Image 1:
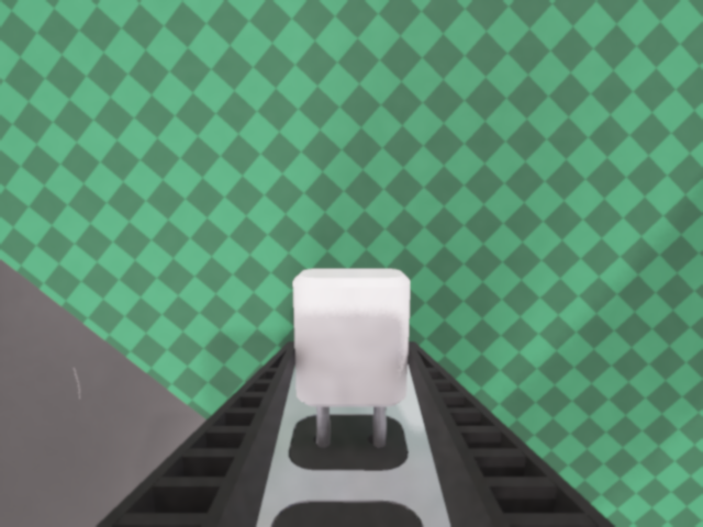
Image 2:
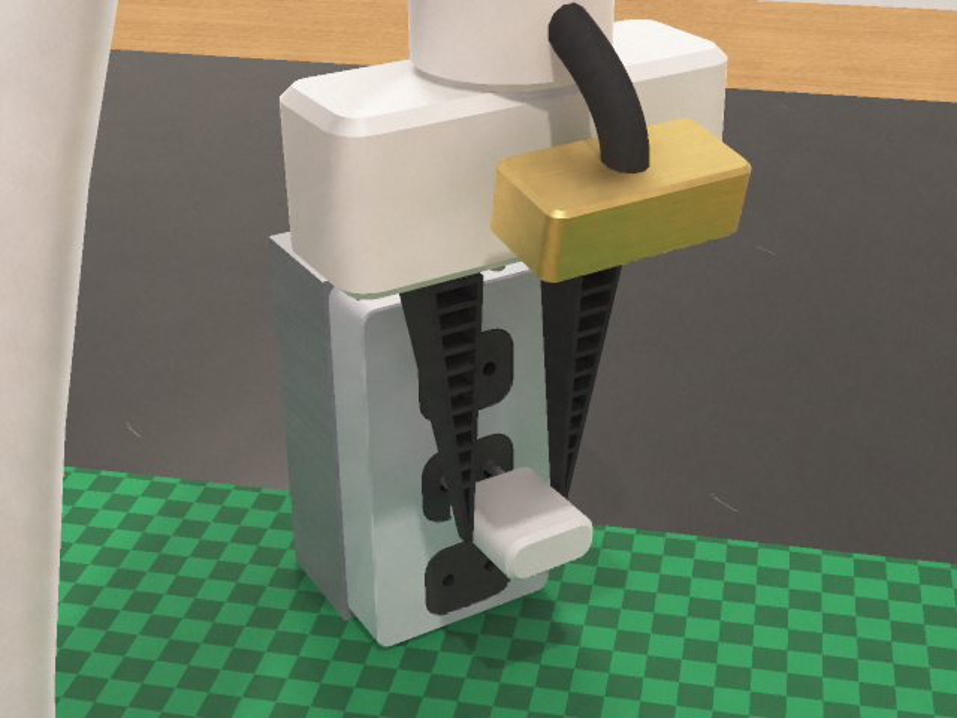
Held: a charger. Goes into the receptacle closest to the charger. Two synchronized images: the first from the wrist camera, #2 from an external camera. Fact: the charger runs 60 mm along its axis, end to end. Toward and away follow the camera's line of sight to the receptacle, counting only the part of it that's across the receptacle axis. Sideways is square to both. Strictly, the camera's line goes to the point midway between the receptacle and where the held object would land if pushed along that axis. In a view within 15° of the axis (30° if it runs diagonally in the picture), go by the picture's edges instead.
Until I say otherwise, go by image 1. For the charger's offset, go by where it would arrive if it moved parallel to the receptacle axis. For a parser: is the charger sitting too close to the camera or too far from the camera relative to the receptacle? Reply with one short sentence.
It is too close to the camera.

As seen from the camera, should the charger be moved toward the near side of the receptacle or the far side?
far

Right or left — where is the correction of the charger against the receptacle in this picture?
Left

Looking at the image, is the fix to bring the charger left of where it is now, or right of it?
The fix is to bring it left.
